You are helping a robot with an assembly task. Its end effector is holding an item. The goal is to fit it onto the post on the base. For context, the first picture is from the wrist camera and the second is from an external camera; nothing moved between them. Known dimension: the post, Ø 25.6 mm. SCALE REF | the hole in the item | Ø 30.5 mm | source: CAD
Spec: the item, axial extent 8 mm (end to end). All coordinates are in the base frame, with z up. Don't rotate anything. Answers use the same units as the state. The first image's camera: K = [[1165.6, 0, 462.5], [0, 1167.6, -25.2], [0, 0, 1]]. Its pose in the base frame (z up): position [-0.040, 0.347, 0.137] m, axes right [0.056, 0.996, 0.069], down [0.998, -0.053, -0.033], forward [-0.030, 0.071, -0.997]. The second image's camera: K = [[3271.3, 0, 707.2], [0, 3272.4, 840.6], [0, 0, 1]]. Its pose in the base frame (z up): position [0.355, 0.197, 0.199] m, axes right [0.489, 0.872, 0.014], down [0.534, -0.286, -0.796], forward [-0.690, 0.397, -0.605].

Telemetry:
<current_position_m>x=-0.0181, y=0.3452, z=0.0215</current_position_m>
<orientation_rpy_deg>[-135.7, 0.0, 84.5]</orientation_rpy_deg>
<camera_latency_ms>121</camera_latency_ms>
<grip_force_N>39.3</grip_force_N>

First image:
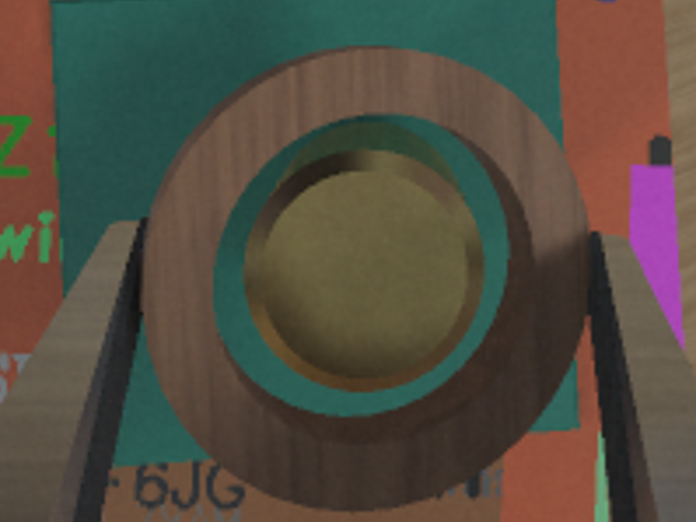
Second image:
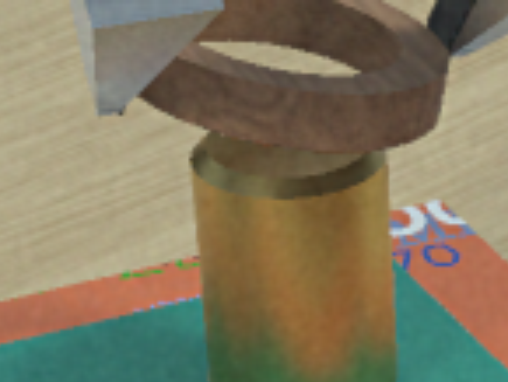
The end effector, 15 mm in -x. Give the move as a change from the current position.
x=-0.0150, y=0.0000, z=0.0000
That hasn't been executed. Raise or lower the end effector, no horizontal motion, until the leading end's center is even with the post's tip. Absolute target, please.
x=-0.0181, y=0.3452, z=0.0151
